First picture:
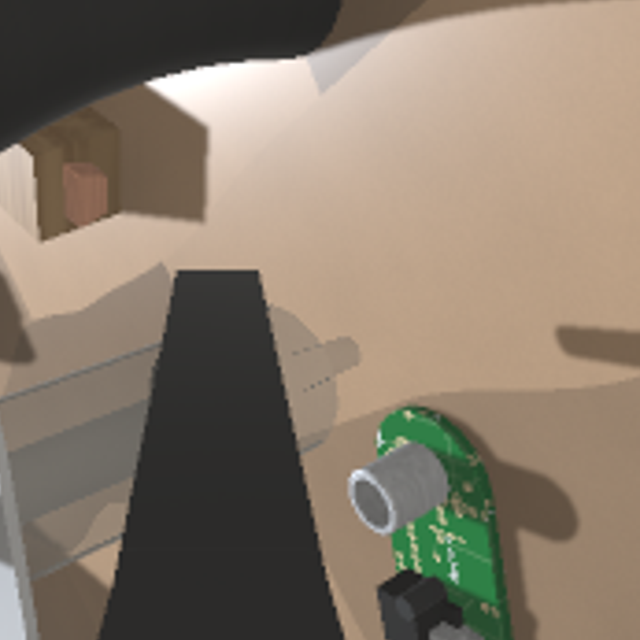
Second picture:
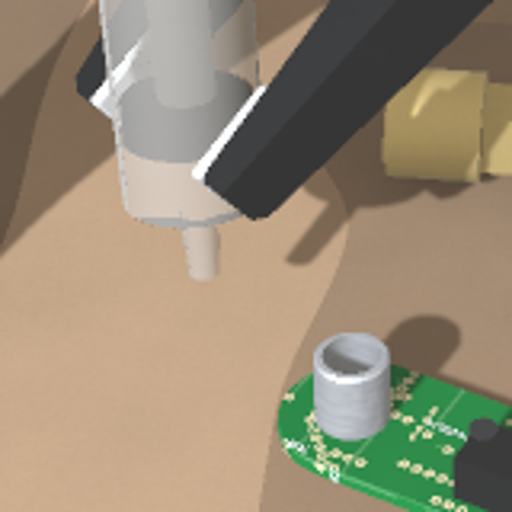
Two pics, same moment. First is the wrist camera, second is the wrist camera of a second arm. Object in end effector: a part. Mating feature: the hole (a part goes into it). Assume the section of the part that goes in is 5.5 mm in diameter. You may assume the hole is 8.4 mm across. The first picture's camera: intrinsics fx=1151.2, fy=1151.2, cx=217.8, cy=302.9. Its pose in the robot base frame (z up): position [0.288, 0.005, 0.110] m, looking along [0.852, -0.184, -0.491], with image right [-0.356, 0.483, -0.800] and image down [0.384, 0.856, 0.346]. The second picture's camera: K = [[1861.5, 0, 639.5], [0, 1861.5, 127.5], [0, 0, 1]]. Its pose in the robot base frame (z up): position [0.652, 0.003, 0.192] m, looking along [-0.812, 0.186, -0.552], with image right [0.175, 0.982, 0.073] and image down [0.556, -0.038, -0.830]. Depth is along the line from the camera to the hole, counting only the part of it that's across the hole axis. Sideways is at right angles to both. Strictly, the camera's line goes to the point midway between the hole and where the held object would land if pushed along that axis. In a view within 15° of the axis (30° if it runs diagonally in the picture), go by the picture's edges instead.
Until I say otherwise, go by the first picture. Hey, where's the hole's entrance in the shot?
[371, 503]
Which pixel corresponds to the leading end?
[349, 351]
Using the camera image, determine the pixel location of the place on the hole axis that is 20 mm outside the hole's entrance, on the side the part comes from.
[271, 562]
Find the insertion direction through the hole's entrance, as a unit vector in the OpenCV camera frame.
[0.80, -0.35, 0.49]
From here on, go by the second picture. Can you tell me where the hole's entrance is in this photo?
[351, 355]
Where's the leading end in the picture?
[204, 273]
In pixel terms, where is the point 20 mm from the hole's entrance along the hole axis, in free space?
[349, 244]
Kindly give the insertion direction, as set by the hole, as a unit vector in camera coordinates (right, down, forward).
[-0.07, 0.83, 0.55]
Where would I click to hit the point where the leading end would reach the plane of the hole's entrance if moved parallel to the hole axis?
[205, 282]
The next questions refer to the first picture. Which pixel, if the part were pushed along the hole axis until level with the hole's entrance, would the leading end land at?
[358, 346]
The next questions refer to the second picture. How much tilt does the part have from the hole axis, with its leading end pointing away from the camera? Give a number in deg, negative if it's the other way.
-8.5
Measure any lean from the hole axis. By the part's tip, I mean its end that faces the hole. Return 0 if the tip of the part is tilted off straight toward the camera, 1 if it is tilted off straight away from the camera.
0
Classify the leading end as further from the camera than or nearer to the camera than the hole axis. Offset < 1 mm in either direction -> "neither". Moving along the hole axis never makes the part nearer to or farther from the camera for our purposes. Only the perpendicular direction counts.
Further
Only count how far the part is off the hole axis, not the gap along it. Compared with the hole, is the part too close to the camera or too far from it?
Too far
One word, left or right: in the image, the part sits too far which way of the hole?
left
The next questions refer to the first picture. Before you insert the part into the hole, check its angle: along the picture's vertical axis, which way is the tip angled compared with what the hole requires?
Down
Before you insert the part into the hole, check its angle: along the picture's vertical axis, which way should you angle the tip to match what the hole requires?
Up
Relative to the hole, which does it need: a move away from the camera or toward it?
away
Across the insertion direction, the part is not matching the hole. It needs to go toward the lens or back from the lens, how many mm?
Back from the lens, 18 mm.
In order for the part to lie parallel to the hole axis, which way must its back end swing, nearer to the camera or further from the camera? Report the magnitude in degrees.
Further, 8.4°
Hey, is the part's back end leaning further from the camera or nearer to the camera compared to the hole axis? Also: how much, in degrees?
Nearer, 8.4°
